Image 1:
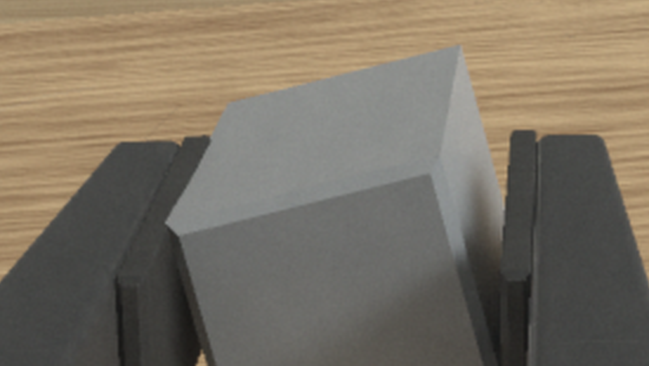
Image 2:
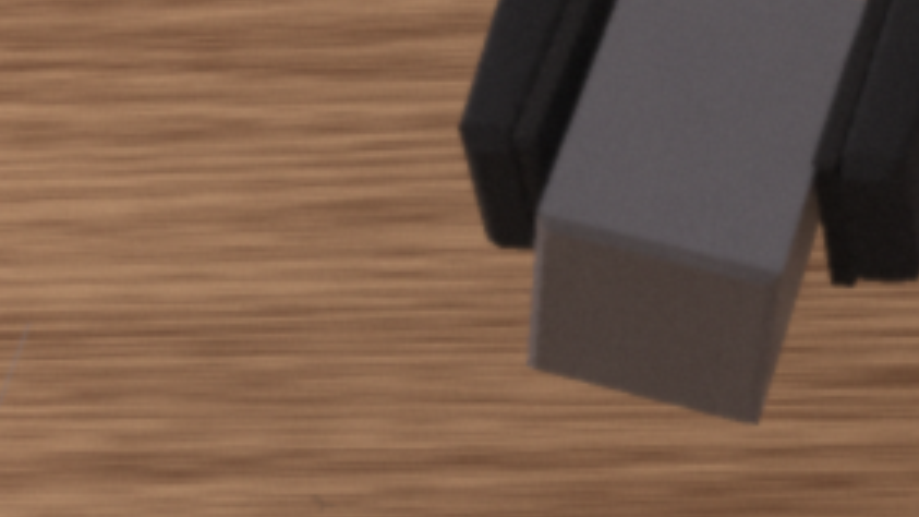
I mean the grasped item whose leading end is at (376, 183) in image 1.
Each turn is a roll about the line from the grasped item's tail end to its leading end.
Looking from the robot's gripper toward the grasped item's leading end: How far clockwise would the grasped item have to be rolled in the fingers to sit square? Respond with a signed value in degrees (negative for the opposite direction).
13
